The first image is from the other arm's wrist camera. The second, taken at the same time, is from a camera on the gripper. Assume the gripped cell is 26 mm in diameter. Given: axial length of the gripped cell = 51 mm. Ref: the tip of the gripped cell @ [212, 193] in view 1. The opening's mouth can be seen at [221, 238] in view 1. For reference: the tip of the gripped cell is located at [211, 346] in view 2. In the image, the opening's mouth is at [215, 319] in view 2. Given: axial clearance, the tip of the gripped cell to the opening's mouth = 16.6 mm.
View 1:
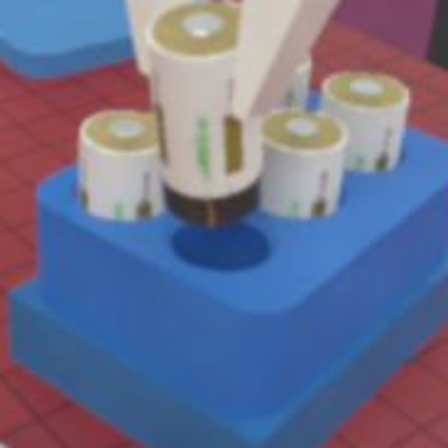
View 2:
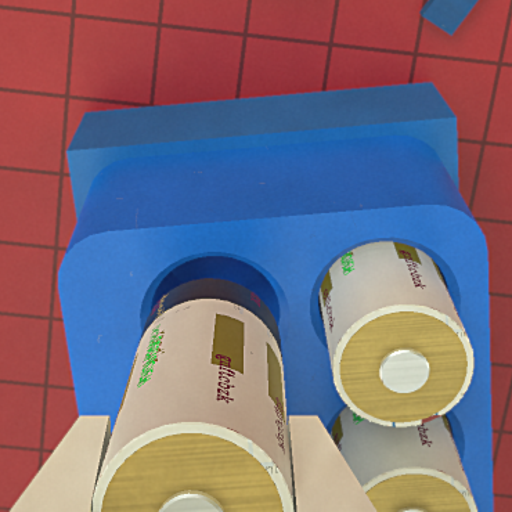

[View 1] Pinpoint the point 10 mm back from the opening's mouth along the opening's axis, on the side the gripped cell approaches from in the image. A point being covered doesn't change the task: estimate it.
[224, 207]
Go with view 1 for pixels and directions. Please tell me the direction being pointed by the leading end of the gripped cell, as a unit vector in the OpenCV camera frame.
[0.11, 0.74, 0.66]
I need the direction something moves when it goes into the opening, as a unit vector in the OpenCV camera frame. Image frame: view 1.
[-0.02, 0.84, 0.55]
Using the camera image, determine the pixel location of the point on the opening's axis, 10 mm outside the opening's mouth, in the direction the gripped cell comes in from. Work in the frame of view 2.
[213, 350]
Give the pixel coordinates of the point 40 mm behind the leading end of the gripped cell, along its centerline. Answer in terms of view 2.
[197, 475]
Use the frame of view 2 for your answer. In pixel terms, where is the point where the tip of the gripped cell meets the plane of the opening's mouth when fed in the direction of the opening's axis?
[213, 295]
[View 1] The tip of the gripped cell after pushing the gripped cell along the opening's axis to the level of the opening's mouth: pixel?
[207, 246]
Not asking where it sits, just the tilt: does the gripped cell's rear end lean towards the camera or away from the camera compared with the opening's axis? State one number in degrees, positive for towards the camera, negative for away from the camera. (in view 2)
11.1
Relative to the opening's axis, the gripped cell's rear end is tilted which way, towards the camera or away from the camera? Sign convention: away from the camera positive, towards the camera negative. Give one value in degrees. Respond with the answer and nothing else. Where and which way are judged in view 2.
-11.1
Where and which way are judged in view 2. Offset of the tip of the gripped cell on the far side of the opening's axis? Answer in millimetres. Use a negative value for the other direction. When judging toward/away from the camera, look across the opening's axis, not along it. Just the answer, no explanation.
-5.7
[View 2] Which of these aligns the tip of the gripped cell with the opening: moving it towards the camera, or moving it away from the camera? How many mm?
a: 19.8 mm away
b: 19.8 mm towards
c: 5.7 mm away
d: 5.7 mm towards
c
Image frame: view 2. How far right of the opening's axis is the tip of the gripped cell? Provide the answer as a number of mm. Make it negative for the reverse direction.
-0.6
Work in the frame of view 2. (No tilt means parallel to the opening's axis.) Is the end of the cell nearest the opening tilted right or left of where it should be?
right
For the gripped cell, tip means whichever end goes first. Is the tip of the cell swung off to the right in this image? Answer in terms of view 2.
Yes.
